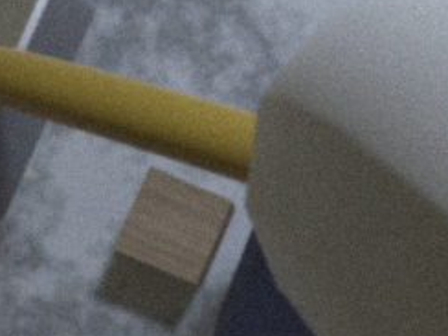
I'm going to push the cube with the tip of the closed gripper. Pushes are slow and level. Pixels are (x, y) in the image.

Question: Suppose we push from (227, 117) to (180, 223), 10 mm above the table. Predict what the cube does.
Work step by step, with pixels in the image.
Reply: In the image, it goes mostly down.
The center of mass is at (176, 228).
The push's line passes through the center of mass.
Pushing down, through the center of mass, slides it with almost no turn.
Answer: It slides along with almost no turn.
